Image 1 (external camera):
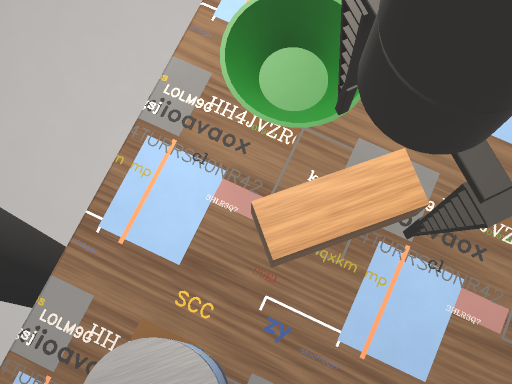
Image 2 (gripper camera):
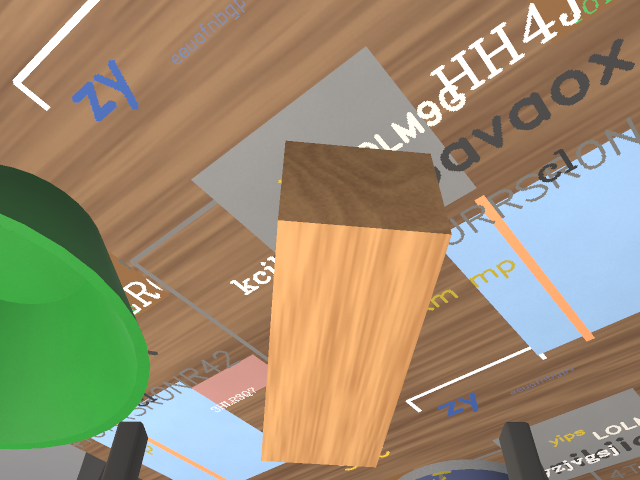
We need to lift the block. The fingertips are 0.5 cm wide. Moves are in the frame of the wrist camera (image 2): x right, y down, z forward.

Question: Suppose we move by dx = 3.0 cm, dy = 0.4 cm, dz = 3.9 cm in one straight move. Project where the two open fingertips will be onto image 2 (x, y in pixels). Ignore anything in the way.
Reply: (283, 400) and (558, 400)

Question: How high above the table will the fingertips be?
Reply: 4.2 cm

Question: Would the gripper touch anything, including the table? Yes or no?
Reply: No

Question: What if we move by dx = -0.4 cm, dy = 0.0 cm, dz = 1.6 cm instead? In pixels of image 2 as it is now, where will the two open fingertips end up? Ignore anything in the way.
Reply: (150, 409) and (467, 409)

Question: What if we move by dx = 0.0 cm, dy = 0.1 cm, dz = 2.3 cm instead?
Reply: (171, 405) and (475, 406)

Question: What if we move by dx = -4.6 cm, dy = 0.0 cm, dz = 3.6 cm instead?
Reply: (26, 389) and (306, 390)
